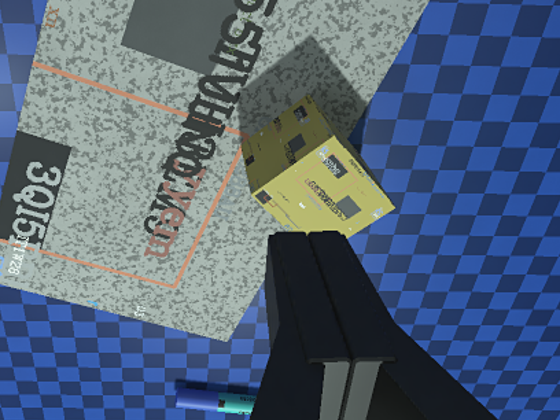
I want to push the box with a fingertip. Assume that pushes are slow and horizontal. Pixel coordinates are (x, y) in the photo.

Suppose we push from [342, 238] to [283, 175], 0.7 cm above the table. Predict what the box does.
It slides, and turns clockwise by about 45° (seen from above).
